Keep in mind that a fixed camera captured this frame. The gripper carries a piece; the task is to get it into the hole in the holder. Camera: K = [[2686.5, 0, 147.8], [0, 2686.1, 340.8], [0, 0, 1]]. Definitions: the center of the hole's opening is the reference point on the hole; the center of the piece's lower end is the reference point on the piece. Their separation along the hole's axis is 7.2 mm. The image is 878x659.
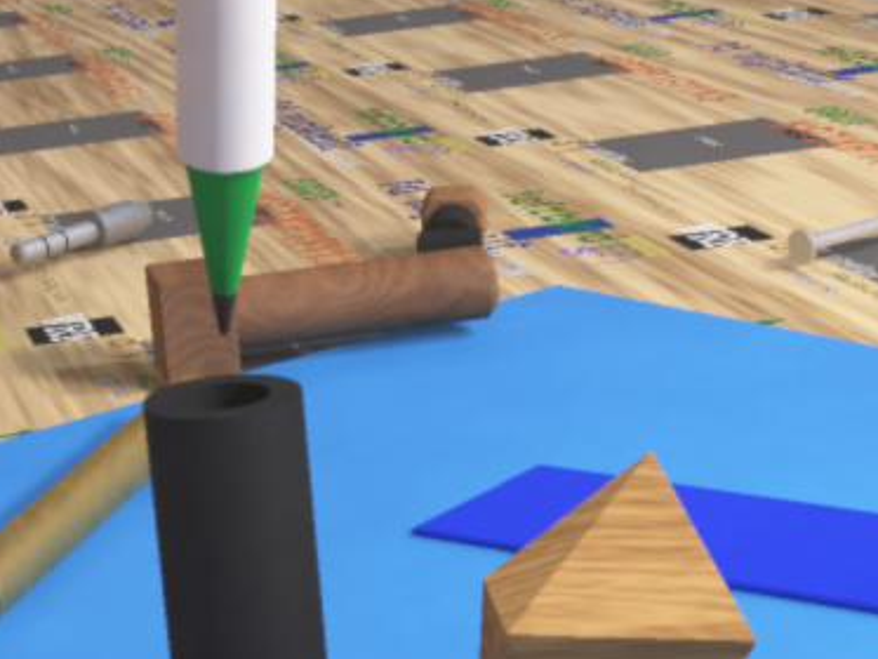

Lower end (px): [224, 332]
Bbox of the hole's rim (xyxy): [174, 382, 271, 410]
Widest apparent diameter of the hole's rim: 98 px
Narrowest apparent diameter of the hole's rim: 26 px
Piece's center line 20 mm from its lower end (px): [224, 207]
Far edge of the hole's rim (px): [221, 383]
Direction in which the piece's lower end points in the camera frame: [0.01, 0.87, 0.50]
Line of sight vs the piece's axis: 60°
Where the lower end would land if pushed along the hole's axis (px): [228, 381]

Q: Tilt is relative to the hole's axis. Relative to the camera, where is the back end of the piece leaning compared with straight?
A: Toward the camera

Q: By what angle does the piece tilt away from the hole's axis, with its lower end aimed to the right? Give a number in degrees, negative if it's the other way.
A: -5

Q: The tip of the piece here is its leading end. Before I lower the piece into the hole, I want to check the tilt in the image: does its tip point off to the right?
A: No

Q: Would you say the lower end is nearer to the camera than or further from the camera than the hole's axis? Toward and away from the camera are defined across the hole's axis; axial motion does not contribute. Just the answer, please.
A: Further
